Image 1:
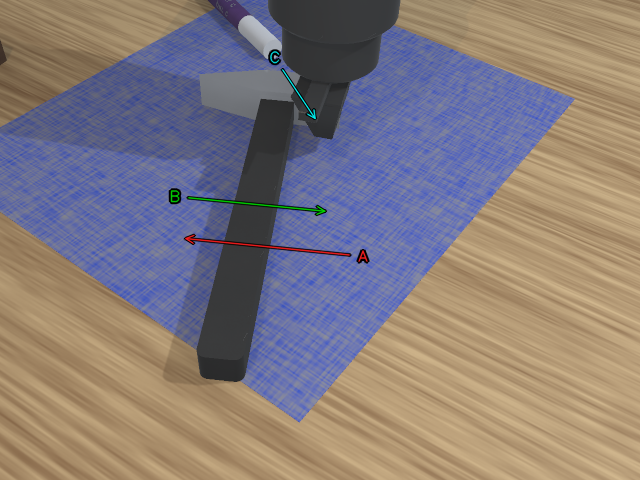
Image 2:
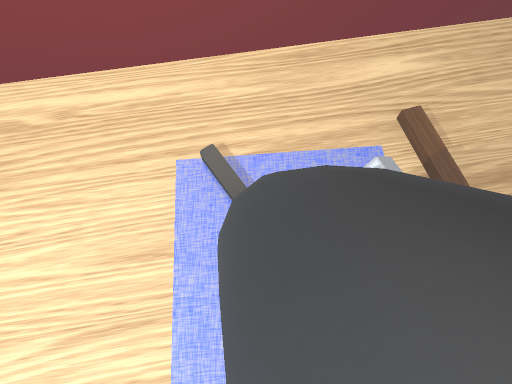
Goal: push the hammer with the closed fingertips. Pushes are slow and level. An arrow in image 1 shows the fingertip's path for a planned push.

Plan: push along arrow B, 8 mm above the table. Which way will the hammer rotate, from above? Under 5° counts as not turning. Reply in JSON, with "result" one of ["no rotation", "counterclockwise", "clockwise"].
{"result": "counterclockwise"}
